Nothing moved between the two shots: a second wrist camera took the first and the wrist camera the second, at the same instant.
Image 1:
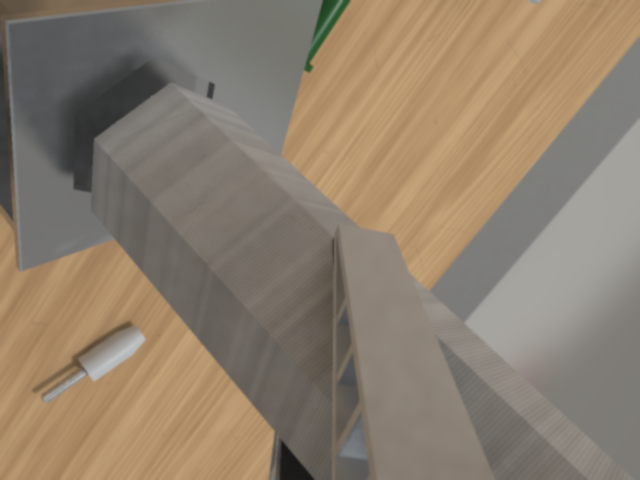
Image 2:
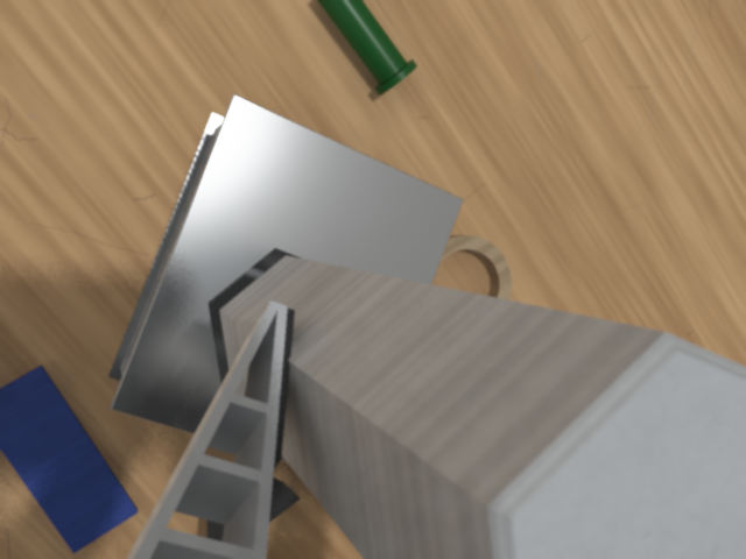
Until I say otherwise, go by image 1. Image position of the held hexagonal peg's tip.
[158, 153]
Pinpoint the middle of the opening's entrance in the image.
[146, 135]
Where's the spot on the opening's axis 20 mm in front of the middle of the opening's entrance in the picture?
[197, 189]
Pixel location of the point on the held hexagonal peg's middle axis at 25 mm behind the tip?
[226, 224]
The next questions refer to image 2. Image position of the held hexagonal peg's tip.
[296, 337]
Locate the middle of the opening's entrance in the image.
[287, 330]
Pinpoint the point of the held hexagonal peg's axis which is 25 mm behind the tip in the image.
[328, 355]
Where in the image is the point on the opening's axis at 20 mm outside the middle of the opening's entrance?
[309, 344]
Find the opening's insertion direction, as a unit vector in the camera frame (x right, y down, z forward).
[-0.33, -0.08, 0.94]
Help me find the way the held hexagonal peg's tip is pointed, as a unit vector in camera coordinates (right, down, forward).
[-0.34, -0.08, 0.94]
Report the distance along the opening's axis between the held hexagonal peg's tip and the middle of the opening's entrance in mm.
5 mm
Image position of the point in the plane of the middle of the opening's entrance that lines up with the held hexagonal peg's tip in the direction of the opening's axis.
[291, 333]
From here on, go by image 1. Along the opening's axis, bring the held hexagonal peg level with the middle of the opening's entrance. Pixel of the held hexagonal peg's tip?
[144, 139]
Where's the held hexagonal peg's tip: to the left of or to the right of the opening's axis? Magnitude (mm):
1 mm left
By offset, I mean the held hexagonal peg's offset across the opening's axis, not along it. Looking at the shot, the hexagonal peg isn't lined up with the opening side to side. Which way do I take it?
Right
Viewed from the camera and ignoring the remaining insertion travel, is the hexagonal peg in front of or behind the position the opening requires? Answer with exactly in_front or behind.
behind
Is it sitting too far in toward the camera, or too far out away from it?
Too far out away from it
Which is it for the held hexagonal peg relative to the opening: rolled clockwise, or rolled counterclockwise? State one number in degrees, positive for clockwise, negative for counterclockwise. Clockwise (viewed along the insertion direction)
0
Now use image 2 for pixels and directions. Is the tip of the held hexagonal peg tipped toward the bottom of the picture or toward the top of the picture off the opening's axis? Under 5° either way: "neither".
neither
